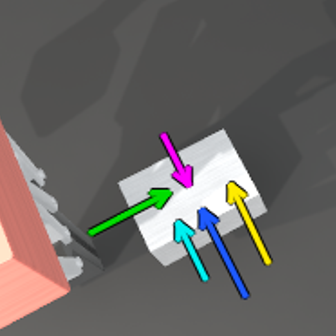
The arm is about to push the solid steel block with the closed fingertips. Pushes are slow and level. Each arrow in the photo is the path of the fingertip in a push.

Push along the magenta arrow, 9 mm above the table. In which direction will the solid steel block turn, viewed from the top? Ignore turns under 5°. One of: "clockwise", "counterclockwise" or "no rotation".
no rotation

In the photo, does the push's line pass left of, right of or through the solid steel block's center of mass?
Through it

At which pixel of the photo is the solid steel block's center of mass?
[194, 197]
